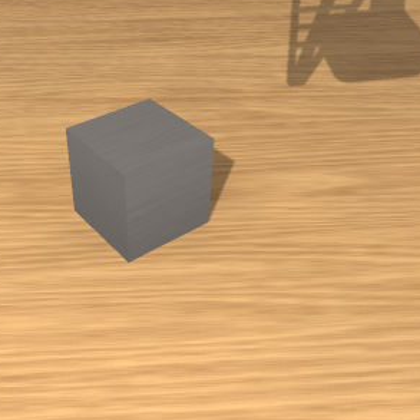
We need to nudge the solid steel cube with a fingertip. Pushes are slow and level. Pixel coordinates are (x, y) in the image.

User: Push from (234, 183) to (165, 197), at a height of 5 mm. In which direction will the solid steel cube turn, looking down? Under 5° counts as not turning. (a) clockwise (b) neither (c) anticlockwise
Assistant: b
